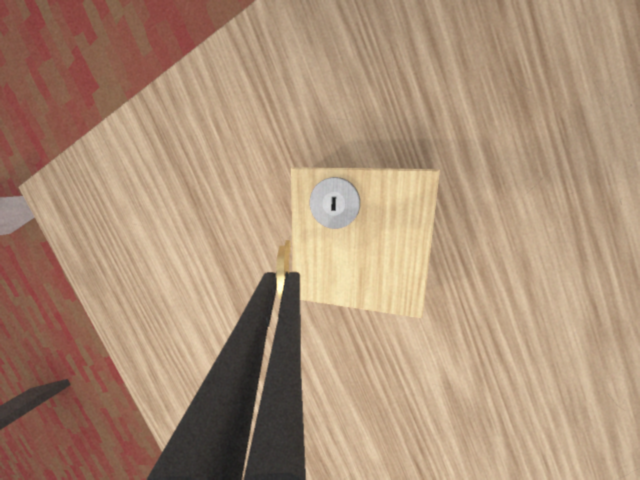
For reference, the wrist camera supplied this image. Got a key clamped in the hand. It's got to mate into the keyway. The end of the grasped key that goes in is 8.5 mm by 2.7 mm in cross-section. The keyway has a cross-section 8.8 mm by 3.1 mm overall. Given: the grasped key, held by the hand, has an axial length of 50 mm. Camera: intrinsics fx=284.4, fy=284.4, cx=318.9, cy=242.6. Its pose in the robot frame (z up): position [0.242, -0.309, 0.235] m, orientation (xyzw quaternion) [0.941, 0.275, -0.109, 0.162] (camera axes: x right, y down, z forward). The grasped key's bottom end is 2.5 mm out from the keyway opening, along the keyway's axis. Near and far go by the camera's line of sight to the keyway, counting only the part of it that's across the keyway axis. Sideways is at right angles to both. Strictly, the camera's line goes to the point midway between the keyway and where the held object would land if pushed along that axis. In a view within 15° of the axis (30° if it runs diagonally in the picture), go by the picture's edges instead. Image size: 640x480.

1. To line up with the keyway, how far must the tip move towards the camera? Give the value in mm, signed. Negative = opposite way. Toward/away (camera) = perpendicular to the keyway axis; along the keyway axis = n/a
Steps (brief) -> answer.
Tip at (288, 244), keyway at (333, 203)
Gap along the axis ≈ 2.5 mm
Pushed straight in, it lands at (290, 243)
Its miss has a component of 57.5 px away from the camera
Scale that way ≈ 1.45 px/mm
Offset = 57.5 / 1.45 = 39.7 mm
=> 39.7
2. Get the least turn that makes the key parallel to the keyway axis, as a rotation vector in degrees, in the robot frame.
[1, -20, 0]
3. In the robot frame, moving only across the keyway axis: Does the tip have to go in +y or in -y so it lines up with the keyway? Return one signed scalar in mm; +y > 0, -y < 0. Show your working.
Move down in the image ≈ -8.0 mm, along [0.88, -0.47, 0.00]
Move away from the camera ≈ -39.7 mm, along [-0.47, -0.88, 0.00]
y: -8.0 × -0.47 + -39.7 × -0.88 = 38.7 mm
=> 38.7
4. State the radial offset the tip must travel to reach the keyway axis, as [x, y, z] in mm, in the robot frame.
[11.8, 38.7, 0.0]
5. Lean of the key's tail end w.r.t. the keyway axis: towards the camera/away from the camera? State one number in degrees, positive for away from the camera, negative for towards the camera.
-11
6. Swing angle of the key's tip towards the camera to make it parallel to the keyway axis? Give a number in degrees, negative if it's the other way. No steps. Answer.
11
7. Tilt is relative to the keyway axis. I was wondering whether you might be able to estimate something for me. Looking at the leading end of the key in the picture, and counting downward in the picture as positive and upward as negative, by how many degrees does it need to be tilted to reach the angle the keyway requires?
+17°
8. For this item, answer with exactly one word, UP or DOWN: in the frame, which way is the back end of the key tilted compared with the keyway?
DOWN
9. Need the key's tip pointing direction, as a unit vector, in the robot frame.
[-0.35, -0.03, -0.94]
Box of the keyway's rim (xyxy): [331, 196, 336, 211]
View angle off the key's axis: 24°
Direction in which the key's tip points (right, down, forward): [-0.02, -0.40, 0.92]
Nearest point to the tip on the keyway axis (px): (332, 204)
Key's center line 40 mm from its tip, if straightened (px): (258, 263)
